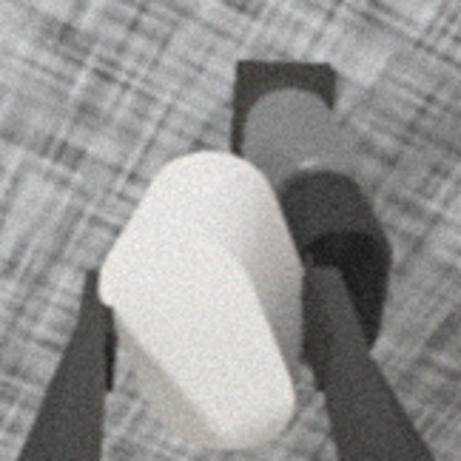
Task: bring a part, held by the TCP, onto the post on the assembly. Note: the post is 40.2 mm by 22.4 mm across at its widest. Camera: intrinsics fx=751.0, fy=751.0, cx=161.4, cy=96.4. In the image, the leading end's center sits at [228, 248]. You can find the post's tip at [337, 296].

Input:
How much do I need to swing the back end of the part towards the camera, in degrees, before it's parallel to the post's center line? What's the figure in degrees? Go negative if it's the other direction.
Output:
-5
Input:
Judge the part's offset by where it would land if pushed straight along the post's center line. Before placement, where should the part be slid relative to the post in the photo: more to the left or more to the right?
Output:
It should be slid more to the right.
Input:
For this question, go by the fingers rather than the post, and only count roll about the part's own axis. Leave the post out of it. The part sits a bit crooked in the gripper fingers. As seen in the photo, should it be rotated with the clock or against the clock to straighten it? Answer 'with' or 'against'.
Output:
with
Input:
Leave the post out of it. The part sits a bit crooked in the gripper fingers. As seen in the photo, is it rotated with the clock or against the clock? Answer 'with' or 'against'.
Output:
against
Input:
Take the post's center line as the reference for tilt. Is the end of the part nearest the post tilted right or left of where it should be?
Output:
right
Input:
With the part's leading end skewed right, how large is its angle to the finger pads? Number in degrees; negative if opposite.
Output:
15
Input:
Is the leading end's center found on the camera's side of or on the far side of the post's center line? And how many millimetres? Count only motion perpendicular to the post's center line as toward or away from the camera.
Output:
camera's side, 24.4 mm
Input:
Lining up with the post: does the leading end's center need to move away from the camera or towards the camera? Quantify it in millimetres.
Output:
away, 24.4 mm
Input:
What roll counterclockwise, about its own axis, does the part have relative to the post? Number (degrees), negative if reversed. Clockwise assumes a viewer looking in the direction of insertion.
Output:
25
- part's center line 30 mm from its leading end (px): [199, 335]
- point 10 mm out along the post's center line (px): [348, 324]
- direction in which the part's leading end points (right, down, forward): [0.25, -0.33, 0.91]
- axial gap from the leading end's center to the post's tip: 7.4 mm
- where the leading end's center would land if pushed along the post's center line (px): [225, 230]
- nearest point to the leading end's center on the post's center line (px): [345, 316]
